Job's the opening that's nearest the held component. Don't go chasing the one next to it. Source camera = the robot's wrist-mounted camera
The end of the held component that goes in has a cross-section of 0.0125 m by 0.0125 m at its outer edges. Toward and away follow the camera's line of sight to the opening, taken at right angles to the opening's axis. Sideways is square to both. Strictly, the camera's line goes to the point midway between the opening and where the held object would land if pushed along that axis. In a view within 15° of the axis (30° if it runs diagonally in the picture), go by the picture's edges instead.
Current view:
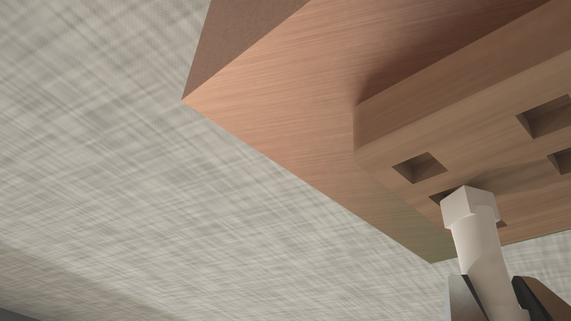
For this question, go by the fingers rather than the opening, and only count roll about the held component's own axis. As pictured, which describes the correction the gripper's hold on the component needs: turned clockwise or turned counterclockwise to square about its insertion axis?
It needs to be turned counterclockwise.
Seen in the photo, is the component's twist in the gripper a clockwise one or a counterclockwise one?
It's a clockwise twist.
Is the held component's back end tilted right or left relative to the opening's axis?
Right
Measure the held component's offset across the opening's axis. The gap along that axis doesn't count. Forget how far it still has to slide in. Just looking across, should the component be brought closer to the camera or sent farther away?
farther away
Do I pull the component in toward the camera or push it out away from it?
Push it out away from the camera, 5.6 mm.
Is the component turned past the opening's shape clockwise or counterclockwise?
counterclockwise
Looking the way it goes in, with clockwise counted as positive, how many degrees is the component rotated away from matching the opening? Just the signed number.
-24
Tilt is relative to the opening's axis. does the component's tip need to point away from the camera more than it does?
yes
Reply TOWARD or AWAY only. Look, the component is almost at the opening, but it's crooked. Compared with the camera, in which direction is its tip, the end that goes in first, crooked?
TOWARD
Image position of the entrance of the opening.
(454, 198)
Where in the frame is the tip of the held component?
(465, 196)
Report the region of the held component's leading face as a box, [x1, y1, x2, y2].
[440, 185, 491, 207]
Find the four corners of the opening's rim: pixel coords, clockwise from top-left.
(427, 196), (463, 184), (480, 200), (446, 211)
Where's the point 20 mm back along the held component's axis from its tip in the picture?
(478, 250)
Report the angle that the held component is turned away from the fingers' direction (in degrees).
26
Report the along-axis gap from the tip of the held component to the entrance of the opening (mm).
3.1
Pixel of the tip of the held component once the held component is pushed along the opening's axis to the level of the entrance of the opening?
(464, 189)
